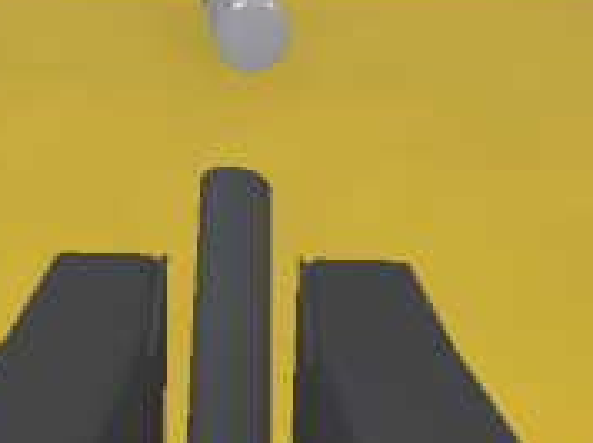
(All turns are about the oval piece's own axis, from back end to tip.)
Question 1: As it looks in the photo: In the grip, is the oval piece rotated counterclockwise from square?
no
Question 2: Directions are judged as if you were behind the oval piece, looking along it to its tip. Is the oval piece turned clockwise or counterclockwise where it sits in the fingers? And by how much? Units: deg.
clockwise, 11.9°
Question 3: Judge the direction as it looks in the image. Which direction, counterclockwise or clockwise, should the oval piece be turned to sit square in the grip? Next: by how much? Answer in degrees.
counterclockwise, 11.9°
